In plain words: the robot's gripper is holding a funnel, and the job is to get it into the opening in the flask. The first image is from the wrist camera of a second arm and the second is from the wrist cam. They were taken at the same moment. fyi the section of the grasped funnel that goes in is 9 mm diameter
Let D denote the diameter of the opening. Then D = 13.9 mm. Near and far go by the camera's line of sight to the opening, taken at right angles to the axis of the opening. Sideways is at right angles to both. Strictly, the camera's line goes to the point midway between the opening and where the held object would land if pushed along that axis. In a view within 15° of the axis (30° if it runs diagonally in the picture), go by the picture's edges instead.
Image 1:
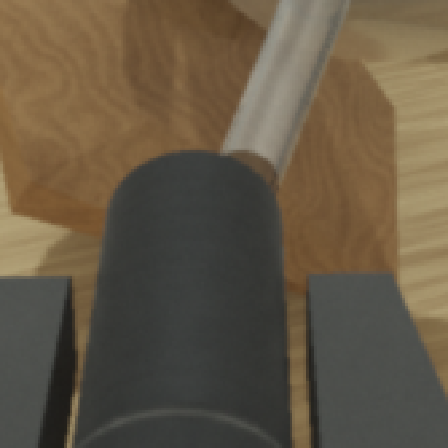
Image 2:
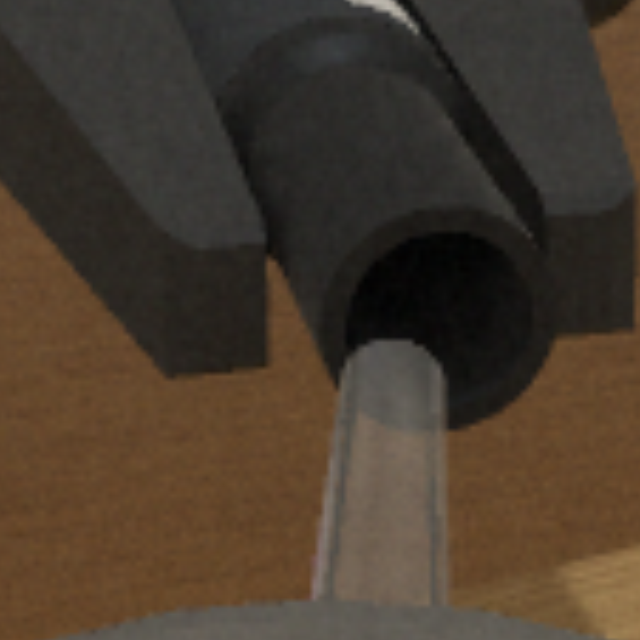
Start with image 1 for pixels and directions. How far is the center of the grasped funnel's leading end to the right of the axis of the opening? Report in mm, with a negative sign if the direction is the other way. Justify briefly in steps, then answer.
Tip at (246, 179), opening at (194, 225)
Gap along the axis ≈ 8.4 mm
Pushed straight in, it lands at (246, 230)
Its miss has a component of 53.0 px to the right
Scale that way ≈ 9.92 px/mm
Offset = 53.0 / 9.92 = 5.3 mm
Answer: 5.3
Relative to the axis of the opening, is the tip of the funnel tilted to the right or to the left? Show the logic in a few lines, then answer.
Tip at (246, 179)
30 mm back along its center line: (299, 43)
If it were straight, that would be at (245, 36)
The difference has a component of 54.0 px to the right
At about 7.79 px/mm, that's 54.0 / 7.79 = 6.9 mm
Its back end leans asin(6.9 / 30) = 13° that way, so its tip points to the left
Answer: Left
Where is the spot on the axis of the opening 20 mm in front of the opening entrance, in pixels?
(199, 113)
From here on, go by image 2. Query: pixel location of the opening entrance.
(440, 321)
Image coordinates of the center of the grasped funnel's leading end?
(392, 385)
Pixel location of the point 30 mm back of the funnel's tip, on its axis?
(380, 612)
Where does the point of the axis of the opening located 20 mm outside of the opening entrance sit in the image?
(508, 440)
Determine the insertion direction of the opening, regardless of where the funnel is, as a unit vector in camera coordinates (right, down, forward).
[-0.22, -0.31, 0.92]
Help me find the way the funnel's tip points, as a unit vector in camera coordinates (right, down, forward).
[0.01, -0.34, 0.94]
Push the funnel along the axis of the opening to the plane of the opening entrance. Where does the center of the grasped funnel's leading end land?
(368, 337)
